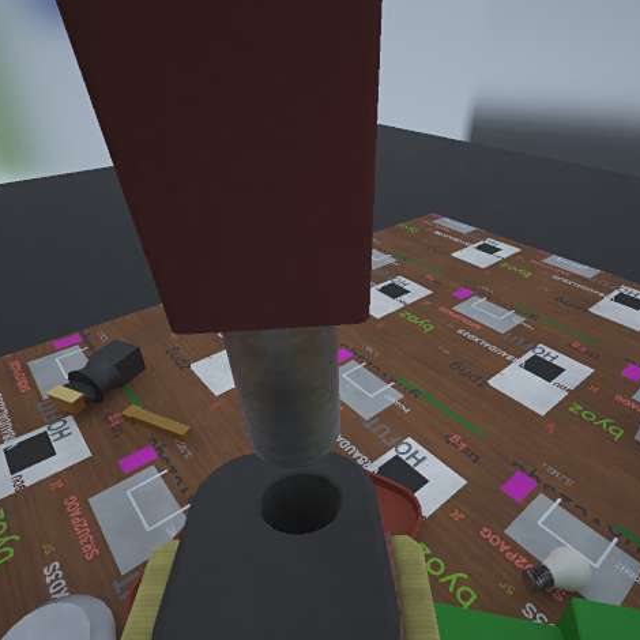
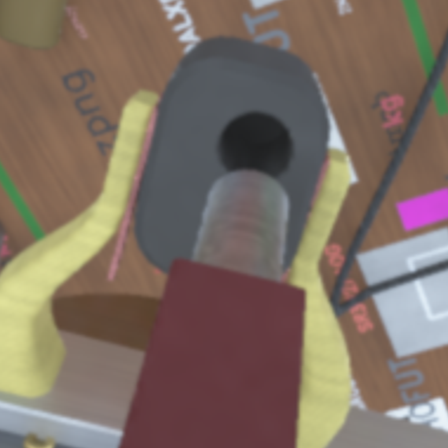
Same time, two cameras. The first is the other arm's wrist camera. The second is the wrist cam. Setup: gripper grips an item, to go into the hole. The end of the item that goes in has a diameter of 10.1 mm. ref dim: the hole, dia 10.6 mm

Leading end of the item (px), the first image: (294, 430)
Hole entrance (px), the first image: (300, 499)
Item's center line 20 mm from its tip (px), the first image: (274, 280)
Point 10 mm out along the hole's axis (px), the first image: (296, 436)
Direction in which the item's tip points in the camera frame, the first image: [0.01, 0.74, 0.67]
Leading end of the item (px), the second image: (248, 201)
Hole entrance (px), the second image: (255, 149)
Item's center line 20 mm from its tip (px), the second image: (228, 315)
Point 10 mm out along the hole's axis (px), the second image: (255, 171)
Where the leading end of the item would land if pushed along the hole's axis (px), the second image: (250, 169)
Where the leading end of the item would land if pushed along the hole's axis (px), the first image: (300, 518)
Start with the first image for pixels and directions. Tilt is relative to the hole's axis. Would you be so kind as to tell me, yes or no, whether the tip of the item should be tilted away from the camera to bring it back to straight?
No
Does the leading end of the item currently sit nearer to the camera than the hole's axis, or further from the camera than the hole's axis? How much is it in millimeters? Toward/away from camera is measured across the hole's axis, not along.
Nearer, 3.1 mm
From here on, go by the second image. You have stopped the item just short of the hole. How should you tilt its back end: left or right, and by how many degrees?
Right, 5.0°
